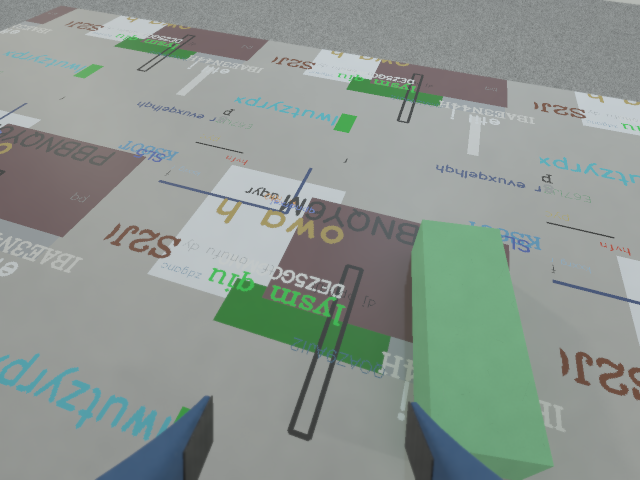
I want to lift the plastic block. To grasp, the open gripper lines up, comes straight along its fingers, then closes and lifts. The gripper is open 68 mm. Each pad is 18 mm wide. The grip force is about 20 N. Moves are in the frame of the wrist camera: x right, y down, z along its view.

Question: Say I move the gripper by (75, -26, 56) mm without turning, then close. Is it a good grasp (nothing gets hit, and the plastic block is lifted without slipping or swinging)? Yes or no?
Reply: Yes

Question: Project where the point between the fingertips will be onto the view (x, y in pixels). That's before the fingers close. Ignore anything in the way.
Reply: (462, 316)

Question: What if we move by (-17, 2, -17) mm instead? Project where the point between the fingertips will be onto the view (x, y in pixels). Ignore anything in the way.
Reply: (254, 452)

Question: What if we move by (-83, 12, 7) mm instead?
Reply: (85, 444)

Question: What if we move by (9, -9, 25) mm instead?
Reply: (333, 370)

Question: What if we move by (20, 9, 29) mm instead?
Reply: (359, 410)

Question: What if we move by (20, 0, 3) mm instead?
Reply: (365, 416)

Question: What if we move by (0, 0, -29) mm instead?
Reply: (307, 470)
